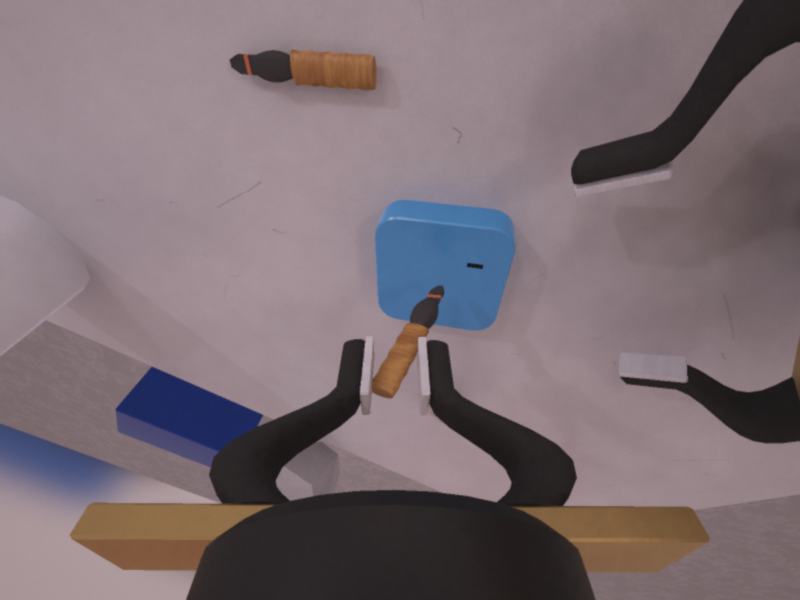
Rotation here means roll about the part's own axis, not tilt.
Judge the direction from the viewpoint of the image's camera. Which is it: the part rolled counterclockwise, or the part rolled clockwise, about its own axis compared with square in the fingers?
counterclockwise
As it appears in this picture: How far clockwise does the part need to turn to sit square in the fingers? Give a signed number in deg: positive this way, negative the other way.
23
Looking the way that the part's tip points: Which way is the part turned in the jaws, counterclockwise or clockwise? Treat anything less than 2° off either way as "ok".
counterclockwise
